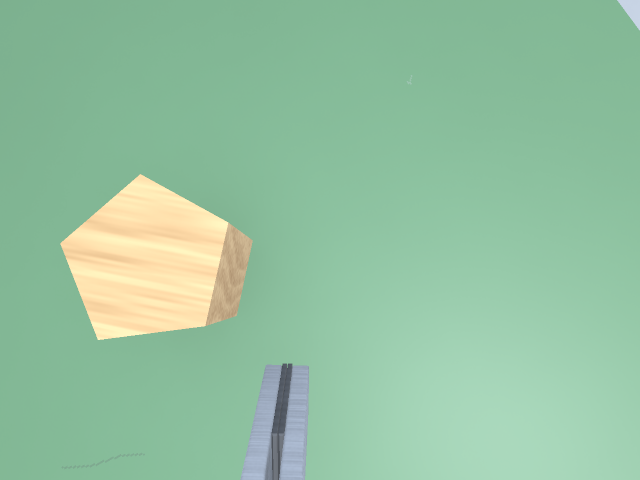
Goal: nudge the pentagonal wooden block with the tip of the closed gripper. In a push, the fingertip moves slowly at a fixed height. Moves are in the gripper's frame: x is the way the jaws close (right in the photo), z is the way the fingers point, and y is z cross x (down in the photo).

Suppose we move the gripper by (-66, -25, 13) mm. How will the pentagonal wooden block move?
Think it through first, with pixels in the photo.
The push goes from (287, 386) to (105, 299).
In the photo, it goes mostly left.
The center of mass is at (173, 264). Projected to the push's height, it's at (179, 265).
The push's line passes below the center of mass.
Pushing left, below the center of mass, turns it clockwise.
Answer: It slides, and turns clockwise by about 25° (seen from above).

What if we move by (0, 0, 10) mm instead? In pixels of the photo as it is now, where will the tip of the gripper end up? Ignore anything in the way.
(290, 368)
